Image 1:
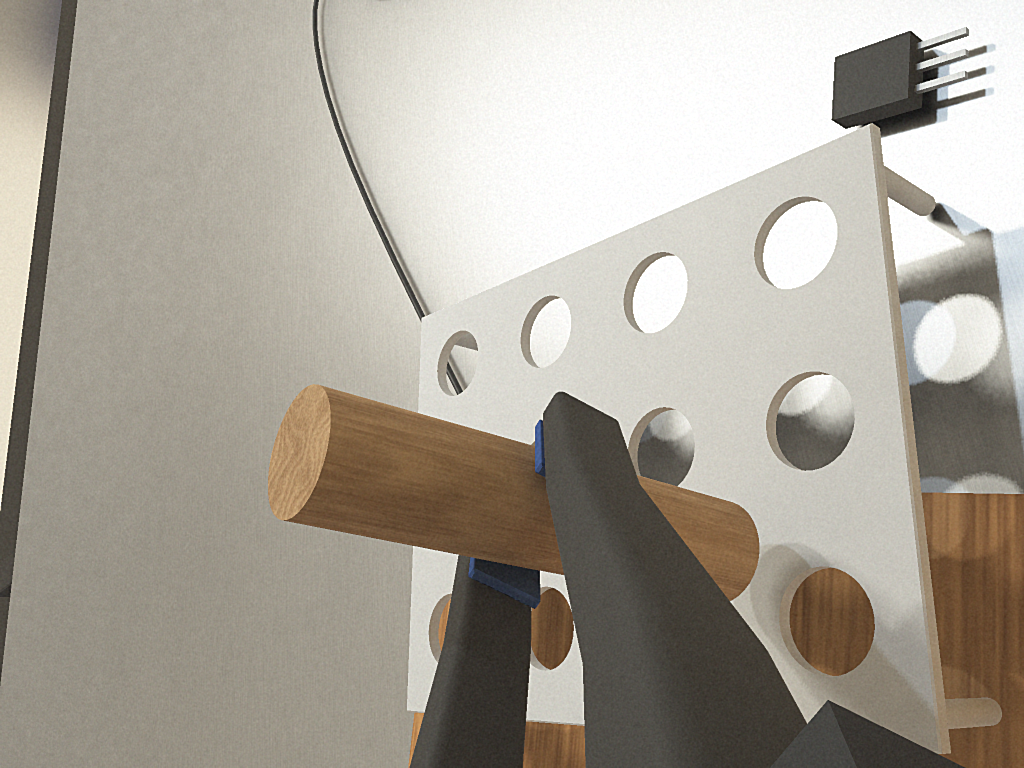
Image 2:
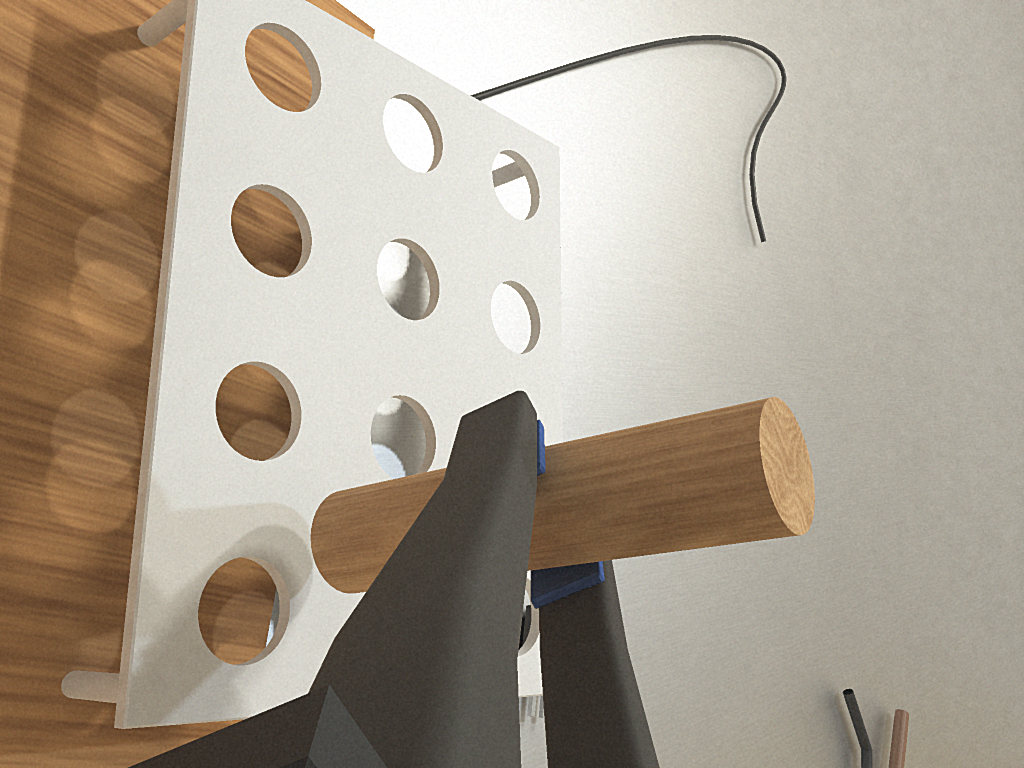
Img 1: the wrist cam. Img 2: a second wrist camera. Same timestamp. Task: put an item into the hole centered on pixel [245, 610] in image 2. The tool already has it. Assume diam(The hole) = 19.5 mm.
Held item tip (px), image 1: (718, 551)
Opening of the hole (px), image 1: (825, 620)
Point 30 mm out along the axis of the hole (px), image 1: (723, 614)
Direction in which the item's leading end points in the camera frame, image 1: [0.80, 0.26, 0.54]
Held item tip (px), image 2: (349, 541)
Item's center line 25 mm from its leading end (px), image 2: (451, 523)
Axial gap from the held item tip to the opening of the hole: 13.7 mm
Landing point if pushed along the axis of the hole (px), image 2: (304, 545)
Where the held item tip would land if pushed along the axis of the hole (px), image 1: (762, 557)
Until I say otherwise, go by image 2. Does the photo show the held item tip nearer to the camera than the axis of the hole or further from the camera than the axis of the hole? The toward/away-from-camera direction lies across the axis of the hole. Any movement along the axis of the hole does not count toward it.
Further
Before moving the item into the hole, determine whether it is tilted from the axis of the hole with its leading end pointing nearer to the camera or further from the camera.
Nearer
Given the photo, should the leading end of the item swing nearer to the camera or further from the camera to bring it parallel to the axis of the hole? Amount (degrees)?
6° further
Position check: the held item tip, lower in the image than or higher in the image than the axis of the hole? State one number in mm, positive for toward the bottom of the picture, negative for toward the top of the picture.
-11.6
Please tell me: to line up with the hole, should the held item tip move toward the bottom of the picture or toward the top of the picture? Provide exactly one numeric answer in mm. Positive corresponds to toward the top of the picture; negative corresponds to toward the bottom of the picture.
-11.6
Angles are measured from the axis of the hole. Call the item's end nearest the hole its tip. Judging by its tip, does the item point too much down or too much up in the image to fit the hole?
down
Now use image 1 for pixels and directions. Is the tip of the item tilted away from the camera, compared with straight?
No
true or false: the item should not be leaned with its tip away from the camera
false
